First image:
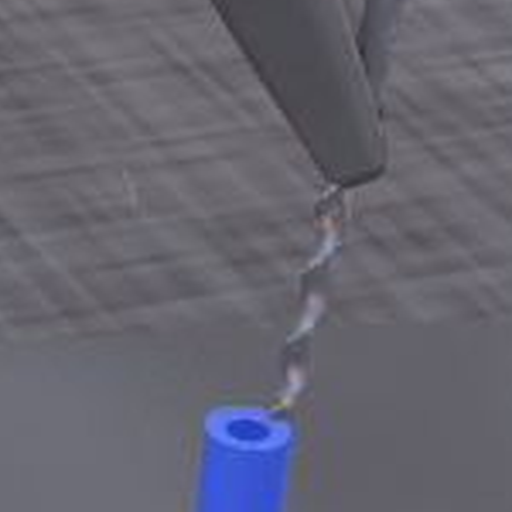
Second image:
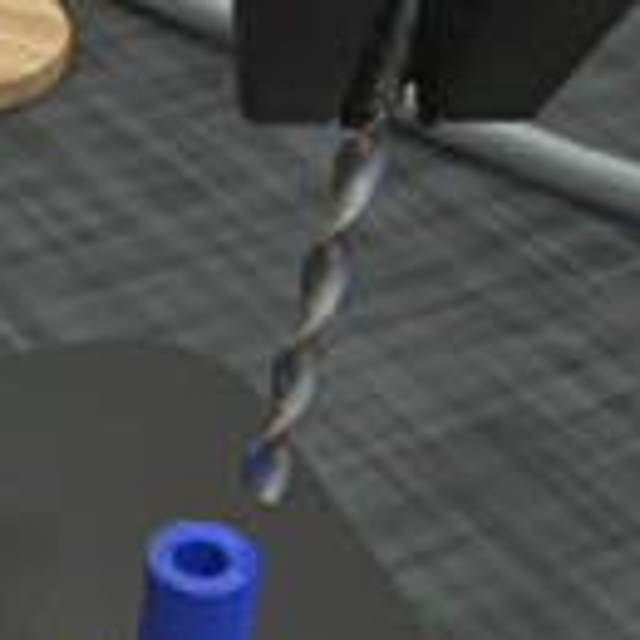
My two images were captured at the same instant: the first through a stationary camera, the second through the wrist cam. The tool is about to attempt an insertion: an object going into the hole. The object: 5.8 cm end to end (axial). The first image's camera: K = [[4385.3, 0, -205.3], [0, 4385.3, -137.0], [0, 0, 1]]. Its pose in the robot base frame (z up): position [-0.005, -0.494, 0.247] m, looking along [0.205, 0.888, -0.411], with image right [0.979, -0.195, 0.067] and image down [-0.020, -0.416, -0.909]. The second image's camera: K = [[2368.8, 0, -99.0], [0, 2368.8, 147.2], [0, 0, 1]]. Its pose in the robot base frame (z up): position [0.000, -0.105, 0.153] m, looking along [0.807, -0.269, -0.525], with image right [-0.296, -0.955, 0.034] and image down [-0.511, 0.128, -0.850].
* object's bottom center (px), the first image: (282, 414)
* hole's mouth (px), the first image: (248, 428)
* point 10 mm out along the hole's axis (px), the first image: (260, 333)
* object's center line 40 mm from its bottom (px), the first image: (371, 56)
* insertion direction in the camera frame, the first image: [-0.07, 0.91, 0.41]
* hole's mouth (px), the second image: (201, 557)
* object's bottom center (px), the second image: (259, 489)
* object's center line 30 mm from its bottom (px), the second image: (370, 123)
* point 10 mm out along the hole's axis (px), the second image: (215, 448)
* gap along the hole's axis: 4.2 mm
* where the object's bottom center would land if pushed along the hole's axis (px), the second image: (252, 534)
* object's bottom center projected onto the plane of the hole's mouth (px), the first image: (276, 454)

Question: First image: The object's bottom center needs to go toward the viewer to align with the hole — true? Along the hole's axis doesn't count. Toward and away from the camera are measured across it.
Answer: no

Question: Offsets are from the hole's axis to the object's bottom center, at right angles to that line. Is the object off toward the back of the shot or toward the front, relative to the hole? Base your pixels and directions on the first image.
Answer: Toward the front

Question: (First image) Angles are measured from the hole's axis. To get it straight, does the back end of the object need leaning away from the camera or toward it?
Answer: Away from the camera

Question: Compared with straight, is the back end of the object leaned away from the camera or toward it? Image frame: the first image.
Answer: Toward the camera

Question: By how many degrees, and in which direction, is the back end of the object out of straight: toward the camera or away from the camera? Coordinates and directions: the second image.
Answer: 6°, away from the camera
